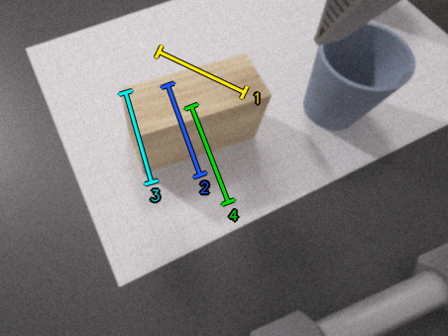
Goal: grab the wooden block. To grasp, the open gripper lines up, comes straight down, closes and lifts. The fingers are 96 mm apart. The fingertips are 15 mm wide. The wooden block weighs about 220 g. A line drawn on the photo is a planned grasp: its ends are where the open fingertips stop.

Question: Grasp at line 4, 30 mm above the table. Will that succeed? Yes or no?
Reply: No
